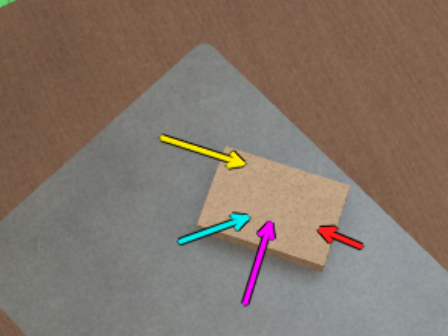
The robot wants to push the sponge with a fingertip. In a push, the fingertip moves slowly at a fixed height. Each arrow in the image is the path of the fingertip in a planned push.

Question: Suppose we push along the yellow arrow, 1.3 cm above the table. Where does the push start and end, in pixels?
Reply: From (162, 137) to (242, 163)

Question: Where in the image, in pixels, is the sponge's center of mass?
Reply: (274, 209)

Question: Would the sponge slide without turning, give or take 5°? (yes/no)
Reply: no
